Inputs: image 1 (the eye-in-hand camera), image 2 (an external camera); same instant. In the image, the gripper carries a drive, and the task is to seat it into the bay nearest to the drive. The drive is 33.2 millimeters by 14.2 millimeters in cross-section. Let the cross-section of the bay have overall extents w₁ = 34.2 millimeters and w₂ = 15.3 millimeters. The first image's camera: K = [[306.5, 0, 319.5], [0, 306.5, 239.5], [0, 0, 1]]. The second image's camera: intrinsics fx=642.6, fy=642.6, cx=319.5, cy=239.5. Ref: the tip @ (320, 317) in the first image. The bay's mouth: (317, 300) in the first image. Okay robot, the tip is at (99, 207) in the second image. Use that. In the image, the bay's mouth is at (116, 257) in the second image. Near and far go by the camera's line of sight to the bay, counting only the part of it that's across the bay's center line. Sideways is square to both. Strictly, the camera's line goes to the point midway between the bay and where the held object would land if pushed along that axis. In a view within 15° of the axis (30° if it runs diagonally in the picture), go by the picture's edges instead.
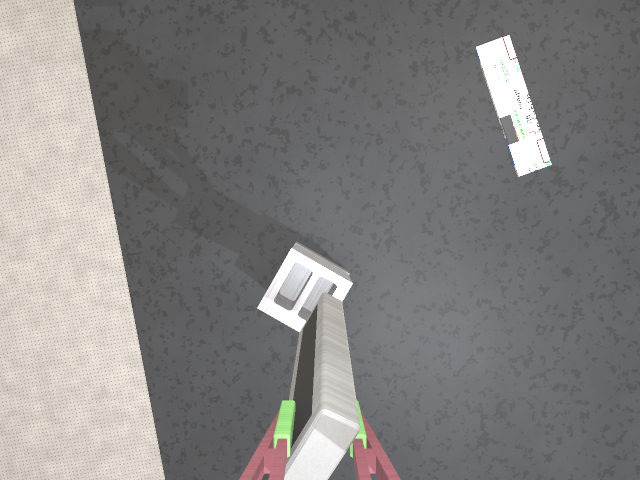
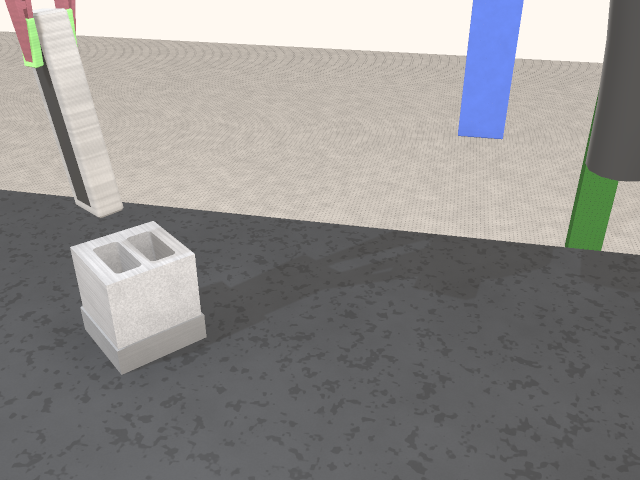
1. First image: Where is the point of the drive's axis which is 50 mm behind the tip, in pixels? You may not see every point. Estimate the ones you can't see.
(319, 365)

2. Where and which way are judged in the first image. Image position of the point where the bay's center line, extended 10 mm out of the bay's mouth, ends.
(317, 304)

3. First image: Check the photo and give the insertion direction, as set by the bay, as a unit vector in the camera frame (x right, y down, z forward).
[0.00, -0.05, 1.00]

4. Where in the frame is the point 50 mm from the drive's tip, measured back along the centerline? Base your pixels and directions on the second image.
(71, 115)

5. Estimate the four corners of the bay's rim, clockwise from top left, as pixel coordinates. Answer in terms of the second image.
(91, 249), (117, 240), (143, 265), (116, 274)

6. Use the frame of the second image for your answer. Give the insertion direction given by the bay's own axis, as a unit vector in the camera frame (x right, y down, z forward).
[0.00, 0.87, 0.49]

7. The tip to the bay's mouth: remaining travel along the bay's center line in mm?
31.2 mm

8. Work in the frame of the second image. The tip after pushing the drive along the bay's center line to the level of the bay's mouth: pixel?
(109, 258)

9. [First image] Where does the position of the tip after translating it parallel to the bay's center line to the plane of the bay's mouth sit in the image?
(320, 304)

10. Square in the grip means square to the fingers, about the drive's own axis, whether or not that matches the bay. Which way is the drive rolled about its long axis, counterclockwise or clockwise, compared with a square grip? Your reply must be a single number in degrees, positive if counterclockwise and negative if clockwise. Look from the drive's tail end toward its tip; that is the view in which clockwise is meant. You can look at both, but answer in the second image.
-28.3

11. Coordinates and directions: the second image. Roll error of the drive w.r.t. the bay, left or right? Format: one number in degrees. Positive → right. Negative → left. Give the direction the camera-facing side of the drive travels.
1.6

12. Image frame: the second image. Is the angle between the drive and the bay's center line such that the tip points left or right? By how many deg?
Right, 6.0°

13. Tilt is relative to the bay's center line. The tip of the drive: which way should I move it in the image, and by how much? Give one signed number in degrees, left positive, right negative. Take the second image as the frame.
6.0°

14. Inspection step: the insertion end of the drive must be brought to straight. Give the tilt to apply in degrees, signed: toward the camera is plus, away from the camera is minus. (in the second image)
-6.2°

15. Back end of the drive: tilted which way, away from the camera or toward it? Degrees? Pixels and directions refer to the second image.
Away from the camera, 6.2°

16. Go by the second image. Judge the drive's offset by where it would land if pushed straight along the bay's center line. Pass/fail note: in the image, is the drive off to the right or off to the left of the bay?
Off to the left

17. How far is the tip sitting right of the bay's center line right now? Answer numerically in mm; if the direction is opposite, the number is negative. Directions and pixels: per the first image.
2.4
